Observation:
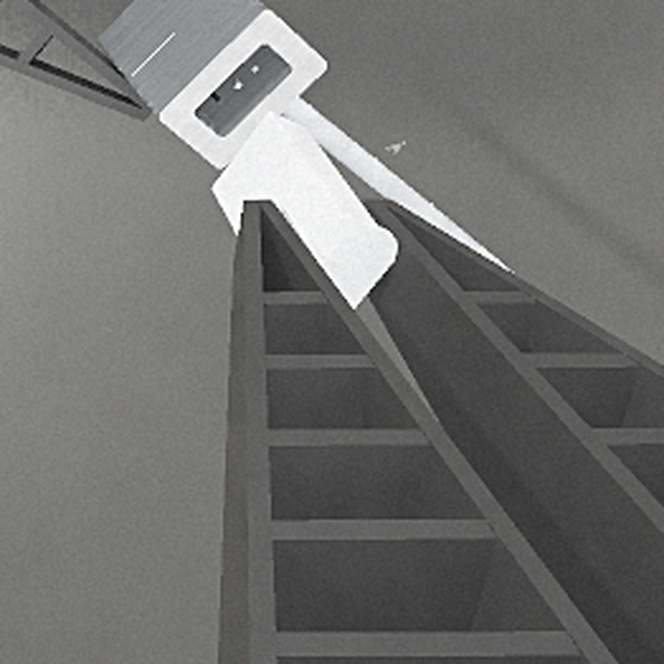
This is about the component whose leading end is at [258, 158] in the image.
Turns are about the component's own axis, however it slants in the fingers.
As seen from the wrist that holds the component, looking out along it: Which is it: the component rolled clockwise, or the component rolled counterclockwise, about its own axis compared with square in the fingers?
Clockwise
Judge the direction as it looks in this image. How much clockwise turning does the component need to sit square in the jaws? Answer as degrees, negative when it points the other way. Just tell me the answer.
-27
